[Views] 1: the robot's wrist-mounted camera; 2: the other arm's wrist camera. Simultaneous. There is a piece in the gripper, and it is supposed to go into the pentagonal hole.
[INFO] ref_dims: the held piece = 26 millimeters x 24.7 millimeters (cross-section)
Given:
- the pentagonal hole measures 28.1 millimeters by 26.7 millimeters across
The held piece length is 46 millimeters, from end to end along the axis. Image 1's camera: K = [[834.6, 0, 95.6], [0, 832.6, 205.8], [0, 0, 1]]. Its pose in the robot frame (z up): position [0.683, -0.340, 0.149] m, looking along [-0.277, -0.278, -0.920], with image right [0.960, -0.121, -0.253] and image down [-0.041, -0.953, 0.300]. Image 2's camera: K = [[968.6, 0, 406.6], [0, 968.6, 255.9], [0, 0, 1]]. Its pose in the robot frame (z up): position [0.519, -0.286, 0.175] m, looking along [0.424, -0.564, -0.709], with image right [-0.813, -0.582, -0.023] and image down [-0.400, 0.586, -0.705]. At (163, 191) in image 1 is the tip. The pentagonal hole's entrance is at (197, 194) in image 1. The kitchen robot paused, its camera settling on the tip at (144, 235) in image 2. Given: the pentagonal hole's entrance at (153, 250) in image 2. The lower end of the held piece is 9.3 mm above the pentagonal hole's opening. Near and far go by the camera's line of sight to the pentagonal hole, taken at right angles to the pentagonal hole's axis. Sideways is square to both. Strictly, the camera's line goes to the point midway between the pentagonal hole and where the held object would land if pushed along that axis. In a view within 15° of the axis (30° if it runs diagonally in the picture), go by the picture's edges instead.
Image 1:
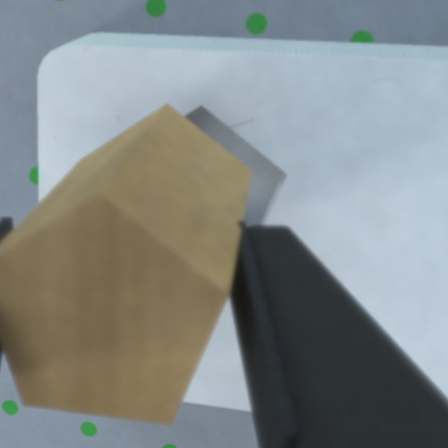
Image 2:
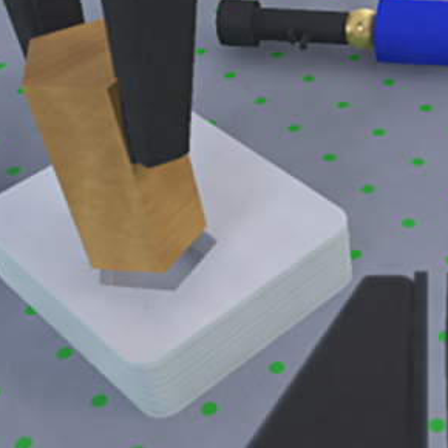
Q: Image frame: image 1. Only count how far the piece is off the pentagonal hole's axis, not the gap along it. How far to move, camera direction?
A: 1 mm away from the camera.
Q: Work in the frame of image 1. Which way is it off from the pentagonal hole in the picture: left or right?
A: Left
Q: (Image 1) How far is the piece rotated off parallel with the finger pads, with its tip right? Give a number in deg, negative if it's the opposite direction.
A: 12
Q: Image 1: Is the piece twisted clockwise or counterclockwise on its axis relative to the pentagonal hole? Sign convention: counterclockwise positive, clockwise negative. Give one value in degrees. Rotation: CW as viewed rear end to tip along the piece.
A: 0
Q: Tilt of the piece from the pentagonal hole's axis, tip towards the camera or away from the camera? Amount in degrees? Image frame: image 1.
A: Away, 1°
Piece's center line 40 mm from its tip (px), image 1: (109, 295)
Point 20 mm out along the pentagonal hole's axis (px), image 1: (176, 235)
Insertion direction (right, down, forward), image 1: [0.25, -0.30, 0.92]
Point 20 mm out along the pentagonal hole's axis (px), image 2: (134, 184)
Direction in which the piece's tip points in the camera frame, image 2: [0.05, 0.72, 0.69]
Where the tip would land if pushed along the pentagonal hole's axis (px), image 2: (153, 265)
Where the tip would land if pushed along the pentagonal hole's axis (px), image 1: (173, 175)
